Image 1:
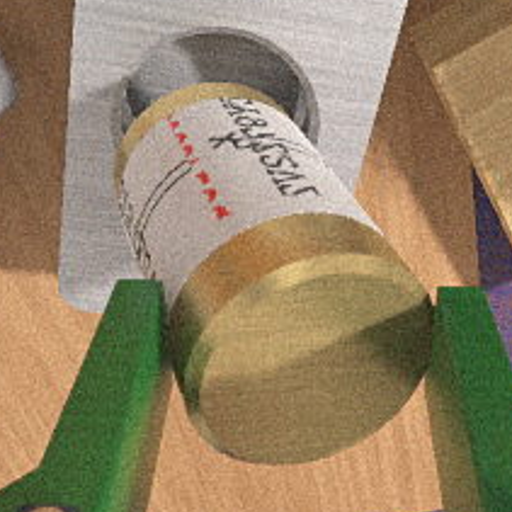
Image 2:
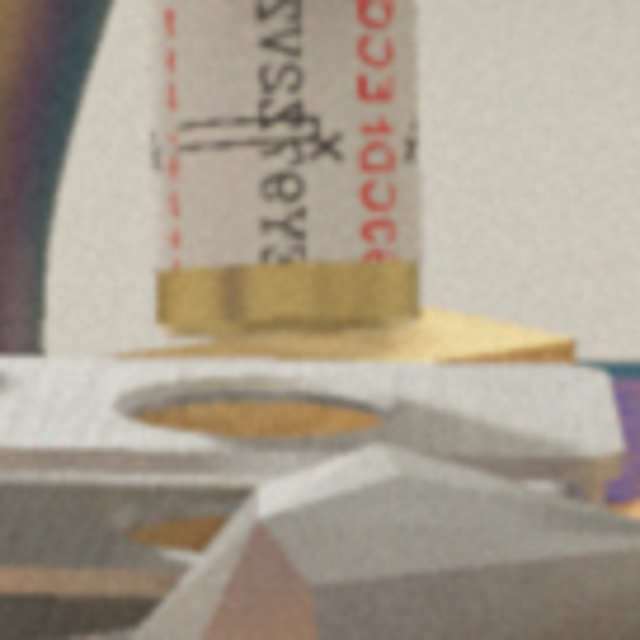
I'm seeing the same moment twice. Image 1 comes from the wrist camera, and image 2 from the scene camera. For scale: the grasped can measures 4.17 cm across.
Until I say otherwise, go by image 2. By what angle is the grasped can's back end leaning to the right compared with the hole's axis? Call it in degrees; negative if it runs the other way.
-2

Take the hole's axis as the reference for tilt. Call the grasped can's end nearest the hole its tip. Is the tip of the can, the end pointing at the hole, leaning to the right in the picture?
Yes

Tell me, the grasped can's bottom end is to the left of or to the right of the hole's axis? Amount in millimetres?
right, 4.5 mm

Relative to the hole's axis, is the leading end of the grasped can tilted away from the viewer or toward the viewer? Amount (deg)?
toward, 12°

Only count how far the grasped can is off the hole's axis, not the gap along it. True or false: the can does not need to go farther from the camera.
False

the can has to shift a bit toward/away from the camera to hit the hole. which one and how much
away, 1.8 mm
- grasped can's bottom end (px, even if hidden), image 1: (208, 170)
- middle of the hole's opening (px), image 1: (217, 128)
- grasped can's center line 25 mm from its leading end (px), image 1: (240, 228)
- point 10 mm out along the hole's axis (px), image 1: (218, 148)
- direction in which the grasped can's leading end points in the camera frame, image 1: [-0.34, -0.55, 0.76]
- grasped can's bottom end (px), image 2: (288, 334)
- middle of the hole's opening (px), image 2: (258, 405)
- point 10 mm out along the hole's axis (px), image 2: (259, 343)
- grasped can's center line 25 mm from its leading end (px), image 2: (285, 175)
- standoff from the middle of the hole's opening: 11.7 mm
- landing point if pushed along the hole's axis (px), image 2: (287, 407)
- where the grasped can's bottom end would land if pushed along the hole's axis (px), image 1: (207, 145)

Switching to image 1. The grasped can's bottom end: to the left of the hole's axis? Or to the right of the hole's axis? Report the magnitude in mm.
left, 2.6 mm
